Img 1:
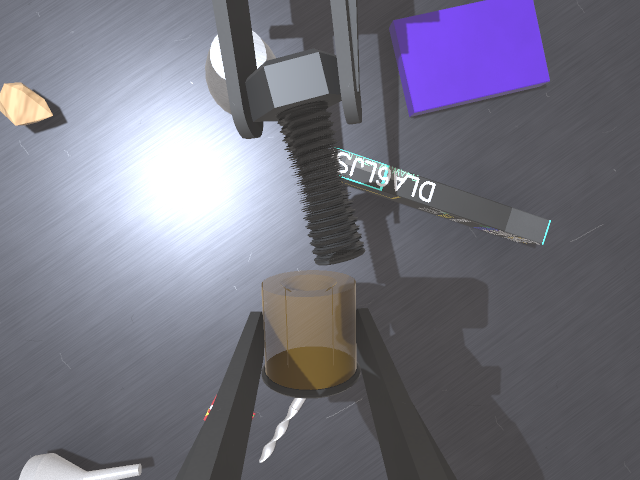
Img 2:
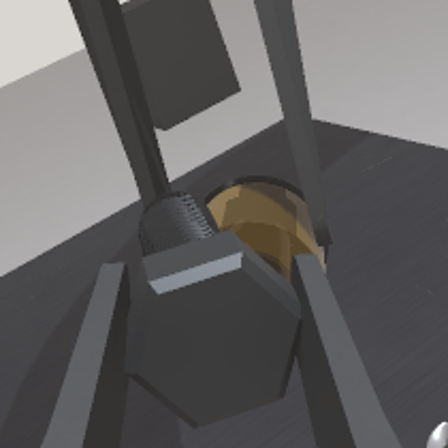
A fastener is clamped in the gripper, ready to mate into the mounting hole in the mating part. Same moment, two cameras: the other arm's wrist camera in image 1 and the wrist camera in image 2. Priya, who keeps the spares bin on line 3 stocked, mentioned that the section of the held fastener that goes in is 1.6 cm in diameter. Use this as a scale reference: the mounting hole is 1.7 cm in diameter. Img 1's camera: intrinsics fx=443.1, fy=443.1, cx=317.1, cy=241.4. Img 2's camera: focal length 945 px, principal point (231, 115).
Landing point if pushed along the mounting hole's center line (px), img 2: (183, 206)
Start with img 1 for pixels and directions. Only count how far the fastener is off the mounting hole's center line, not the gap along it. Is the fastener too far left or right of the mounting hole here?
right
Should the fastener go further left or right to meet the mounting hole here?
left
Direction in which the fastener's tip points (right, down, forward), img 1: [0.25, 0.96, 0.13]
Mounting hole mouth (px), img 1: (308, 282)
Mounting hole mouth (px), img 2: (252, 294)
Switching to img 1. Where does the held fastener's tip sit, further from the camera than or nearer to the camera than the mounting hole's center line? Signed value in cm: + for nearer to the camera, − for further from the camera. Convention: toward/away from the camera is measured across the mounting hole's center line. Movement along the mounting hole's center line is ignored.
2.28
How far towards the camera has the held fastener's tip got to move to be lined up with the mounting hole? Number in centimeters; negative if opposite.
-2.28
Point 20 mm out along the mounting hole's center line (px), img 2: (247, 332)
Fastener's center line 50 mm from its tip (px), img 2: (212, 328)
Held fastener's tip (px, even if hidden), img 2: (175, 226)
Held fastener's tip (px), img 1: (340, 257)
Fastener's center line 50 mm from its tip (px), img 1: (296, 88)
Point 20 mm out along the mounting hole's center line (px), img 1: (307, 226)
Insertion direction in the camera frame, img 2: [0.07, -0.20, 0.98]
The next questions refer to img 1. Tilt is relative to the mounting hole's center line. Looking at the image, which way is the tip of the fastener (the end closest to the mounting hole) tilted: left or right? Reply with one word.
right
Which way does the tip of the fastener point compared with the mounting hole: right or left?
Right
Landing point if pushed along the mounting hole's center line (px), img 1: (341, 302)
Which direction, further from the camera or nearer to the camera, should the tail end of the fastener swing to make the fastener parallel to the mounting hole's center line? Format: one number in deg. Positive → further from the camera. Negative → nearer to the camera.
-3
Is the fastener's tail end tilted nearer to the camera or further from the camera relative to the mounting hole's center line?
Further
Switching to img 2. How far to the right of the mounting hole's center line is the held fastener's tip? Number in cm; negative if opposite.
-1.92
